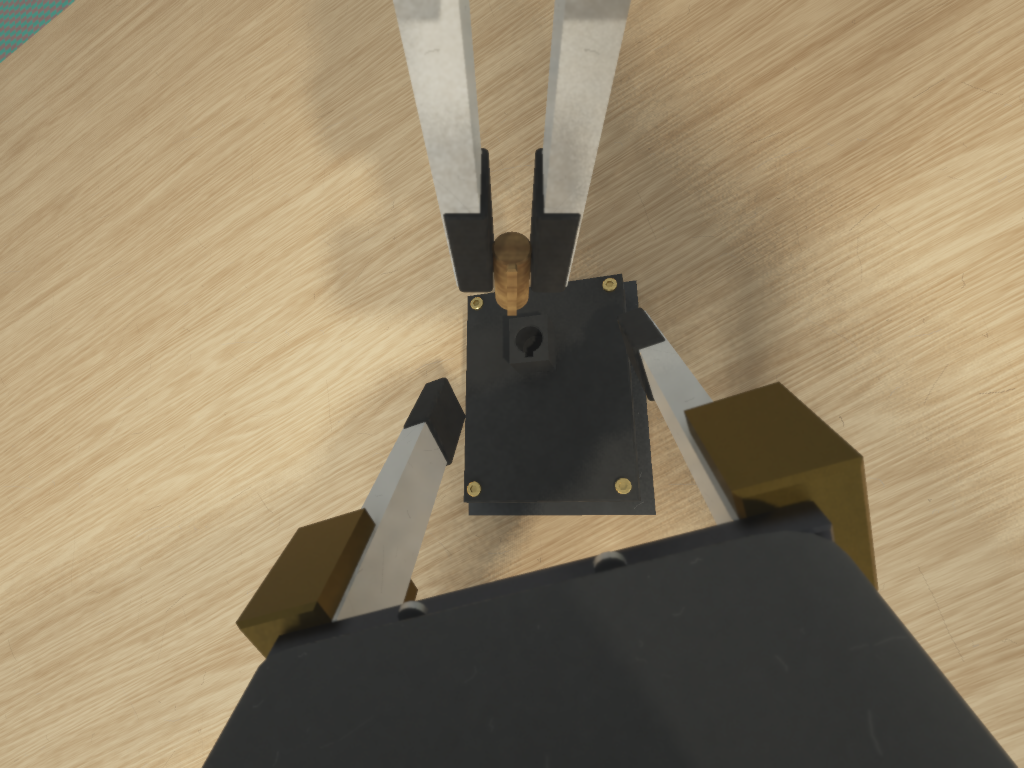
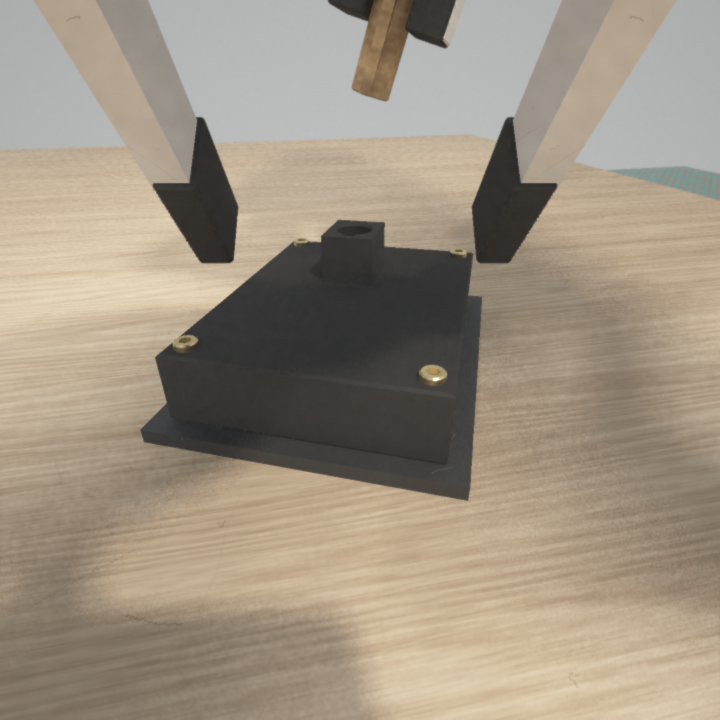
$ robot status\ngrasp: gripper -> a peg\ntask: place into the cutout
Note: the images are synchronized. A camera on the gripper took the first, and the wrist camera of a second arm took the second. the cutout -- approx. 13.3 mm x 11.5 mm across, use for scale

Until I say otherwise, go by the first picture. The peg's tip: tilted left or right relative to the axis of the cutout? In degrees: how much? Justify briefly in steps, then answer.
Tip at (511, 296)
20 mm back along its center line: (511, 263)
If it were straight, that would be at (492, 267)
The difference has a component of 19.1 px right
At about 3.26 px/mm, that's 19.1 / 3.26 = 5.9 mm
Its top leans asin(5.9 / 20) = 17° that way, so its tip points left
Answer: 17° left
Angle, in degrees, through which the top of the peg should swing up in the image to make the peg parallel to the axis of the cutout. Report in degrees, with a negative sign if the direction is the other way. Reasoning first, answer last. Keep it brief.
Tip at (511, 296)
20 mm back along its center line: (511, 263)
If it were straight, that would be at (492, 267)
The difference has a component of 2.7 px up in the image
At about 3.05 px/mm, that's 2.7 / 3.05 = 0.9 mm
Its top leans asin(0.9 / 20) = 3° that way, so its tip points down in the image
Answer: -3
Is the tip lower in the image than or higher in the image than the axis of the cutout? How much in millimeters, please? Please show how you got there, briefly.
Tip at (511, 296), cutout at (528, 338)
Gap along the axis ≈ 38.2 mm
Pushed straight in, it lands at (539, 335)
Its miss has a component of 2.2 px up in the image
Scale that way ≈ 2.28 px/mm
Offset = 2.2 / 2.28 = 1.0 mm
Answer: 1.0 mm higher
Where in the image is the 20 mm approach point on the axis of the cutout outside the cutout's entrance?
(514, 320)
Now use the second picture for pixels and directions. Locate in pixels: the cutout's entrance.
(354, 228)
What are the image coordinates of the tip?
(369, 95)
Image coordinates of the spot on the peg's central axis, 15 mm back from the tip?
(386, 34)
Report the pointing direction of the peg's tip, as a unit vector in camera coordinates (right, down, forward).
[-0.29, 0.81, 0.52]
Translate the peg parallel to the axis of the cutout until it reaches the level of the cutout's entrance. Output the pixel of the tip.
(368, 228)
